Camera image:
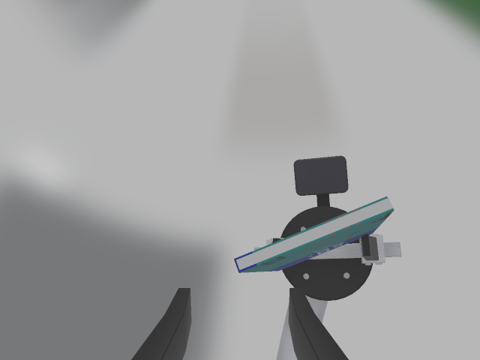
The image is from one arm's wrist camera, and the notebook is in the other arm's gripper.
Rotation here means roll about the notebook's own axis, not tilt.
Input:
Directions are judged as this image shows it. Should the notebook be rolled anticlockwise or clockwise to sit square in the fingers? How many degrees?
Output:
Clockwise, 19°
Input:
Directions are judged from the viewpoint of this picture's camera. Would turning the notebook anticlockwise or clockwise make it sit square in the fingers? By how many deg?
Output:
Clockwise, 19°
